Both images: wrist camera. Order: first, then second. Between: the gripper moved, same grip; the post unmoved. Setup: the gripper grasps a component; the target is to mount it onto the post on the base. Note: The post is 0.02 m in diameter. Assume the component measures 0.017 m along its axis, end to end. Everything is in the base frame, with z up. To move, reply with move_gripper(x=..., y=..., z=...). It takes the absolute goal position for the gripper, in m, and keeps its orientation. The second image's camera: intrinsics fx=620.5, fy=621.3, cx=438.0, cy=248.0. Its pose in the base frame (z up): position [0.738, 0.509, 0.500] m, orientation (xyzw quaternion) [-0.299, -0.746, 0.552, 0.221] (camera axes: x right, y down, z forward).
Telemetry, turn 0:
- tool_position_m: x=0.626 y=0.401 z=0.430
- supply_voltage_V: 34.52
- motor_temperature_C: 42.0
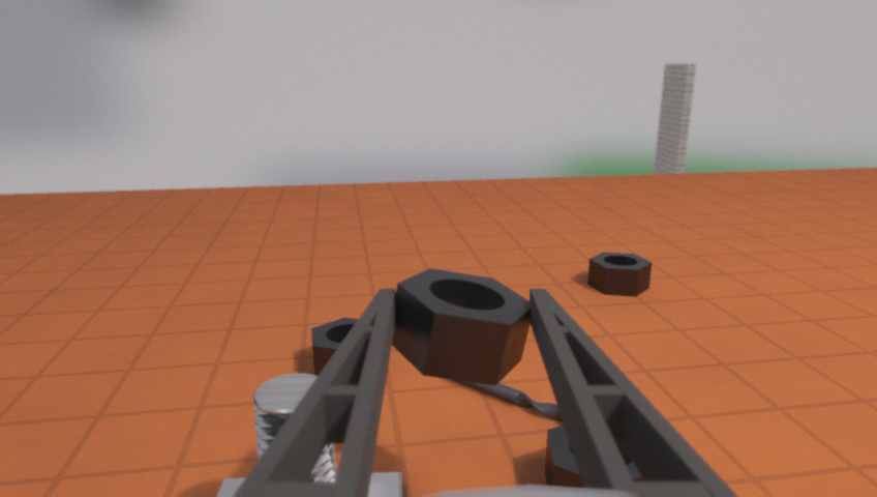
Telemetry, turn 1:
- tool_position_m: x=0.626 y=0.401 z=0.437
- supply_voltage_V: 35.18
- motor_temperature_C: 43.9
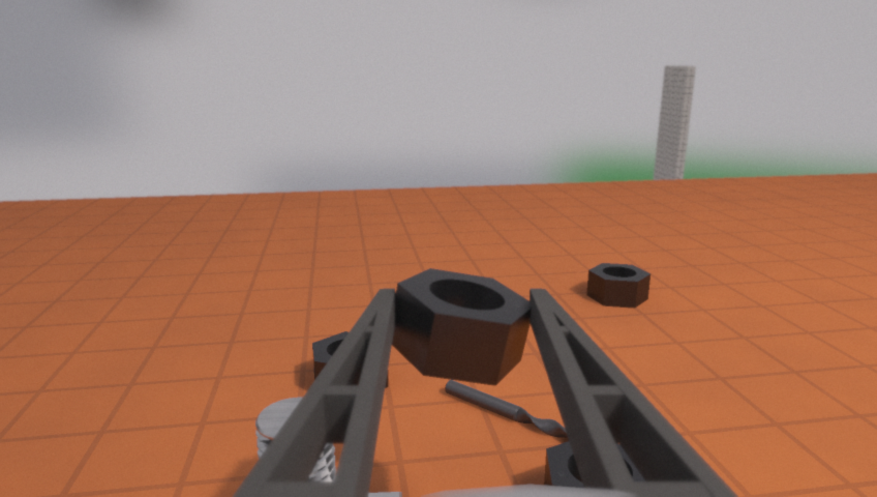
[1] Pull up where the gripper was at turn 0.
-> x=0.626 y=0.401 z=0.430
